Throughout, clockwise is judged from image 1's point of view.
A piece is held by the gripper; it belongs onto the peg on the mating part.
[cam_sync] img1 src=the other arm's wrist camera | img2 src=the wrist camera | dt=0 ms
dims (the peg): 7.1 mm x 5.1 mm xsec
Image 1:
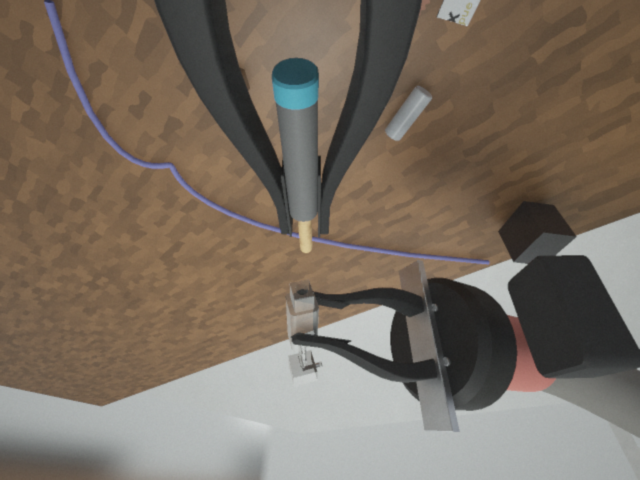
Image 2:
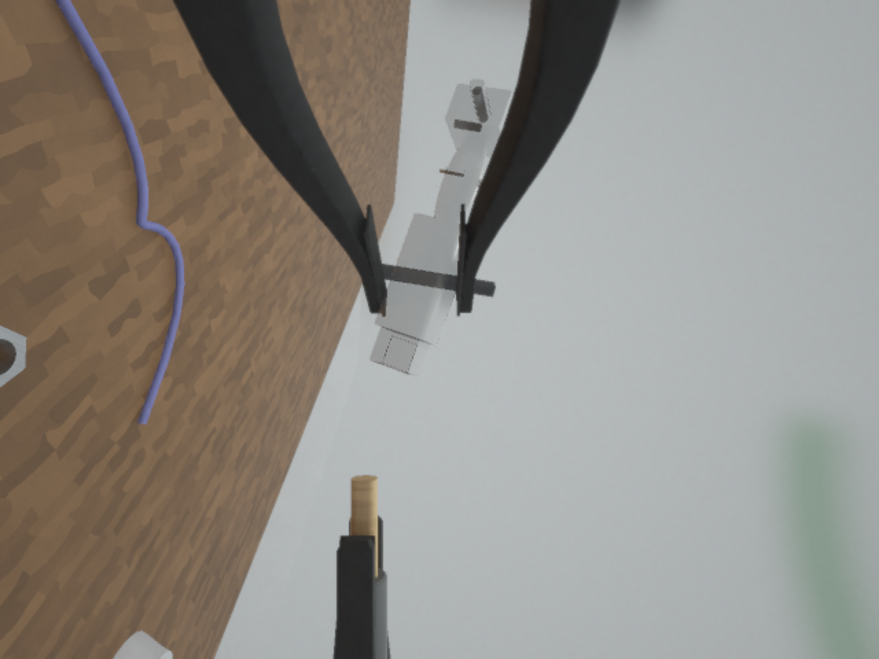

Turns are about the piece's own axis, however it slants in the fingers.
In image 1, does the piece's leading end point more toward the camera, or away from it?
toward
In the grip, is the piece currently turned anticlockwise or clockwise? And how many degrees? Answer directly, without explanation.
anticlockwise, 16°
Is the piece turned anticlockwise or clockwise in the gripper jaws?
anticlockwise
